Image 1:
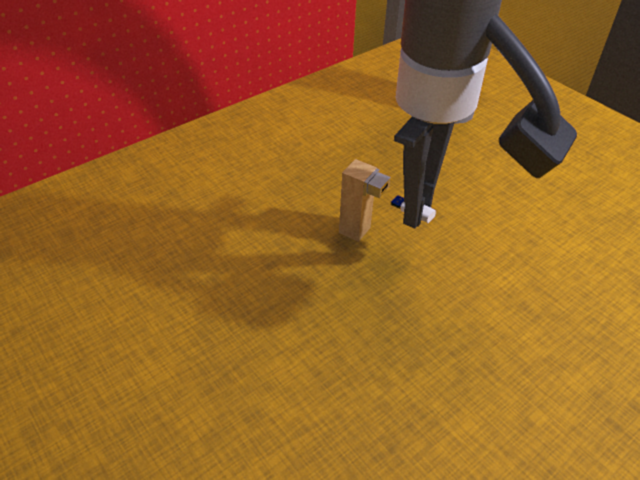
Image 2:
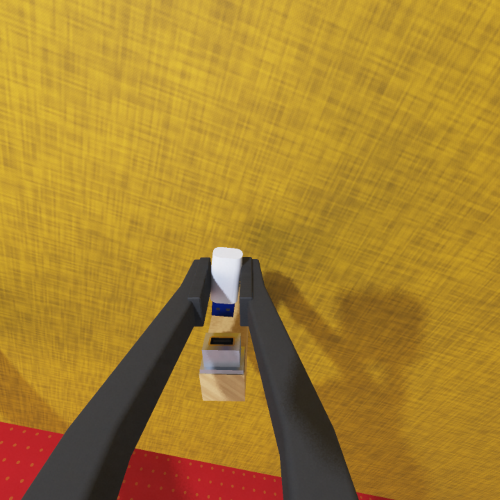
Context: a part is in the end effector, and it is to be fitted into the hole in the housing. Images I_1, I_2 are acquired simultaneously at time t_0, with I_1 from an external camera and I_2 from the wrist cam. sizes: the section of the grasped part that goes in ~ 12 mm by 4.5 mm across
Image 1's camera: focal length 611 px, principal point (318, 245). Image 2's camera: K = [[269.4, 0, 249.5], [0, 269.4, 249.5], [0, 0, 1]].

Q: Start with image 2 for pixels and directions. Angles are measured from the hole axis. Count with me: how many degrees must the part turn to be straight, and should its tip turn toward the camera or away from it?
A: 6 degrees, toward the camera.
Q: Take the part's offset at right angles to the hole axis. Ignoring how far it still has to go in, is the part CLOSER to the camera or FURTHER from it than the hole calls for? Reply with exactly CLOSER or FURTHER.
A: FURTHER
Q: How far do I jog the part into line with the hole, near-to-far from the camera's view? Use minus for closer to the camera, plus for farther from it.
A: -9.7 mm
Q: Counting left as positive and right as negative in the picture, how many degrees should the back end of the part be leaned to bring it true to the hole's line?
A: 6°
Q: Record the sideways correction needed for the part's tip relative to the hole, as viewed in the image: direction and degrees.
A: Right, 6°
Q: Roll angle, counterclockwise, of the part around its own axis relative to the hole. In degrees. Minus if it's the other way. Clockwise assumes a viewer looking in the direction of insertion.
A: 2
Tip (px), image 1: (394, 199)
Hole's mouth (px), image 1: (384, 187)
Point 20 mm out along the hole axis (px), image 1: (404, 195)
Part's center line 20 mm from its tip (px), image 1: (412, 207)
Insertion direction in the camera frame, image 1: [-0.84, -0.39, 0.37]
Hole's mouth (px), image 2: (221, 341)
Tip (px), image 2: (222, 313)
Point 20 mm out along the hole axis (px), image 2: (219, 312)
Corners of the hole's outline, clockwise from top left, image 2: (211, 337), (233, 338), (232, 344), (209, 344)
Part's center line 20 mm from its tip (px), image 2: (225, 286)
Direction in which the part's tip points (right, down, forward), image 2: [-0.12, 0.83, 0.55]
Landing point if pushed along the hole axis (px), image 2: (223, 327)
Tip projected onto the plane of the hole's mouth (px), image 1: (383, 195)
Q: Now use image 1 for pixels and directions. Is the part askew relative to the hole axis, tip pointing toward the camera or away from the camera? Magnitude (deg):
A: 8 deg away
